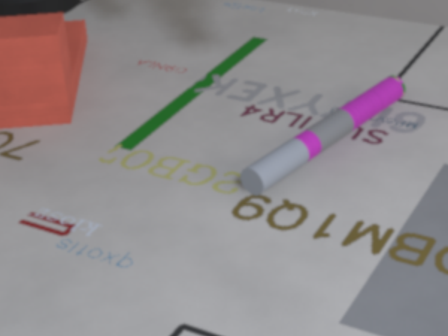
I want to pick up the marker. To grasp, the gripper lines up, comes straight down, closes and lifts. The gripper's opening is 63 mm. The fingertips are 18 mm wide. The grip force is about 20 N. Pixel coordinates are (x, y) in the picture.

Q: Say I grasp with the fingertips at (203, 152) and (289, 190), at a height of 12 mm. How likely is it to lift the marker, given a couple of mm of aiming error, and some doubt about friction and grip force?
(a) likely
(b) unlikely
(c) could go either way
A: c
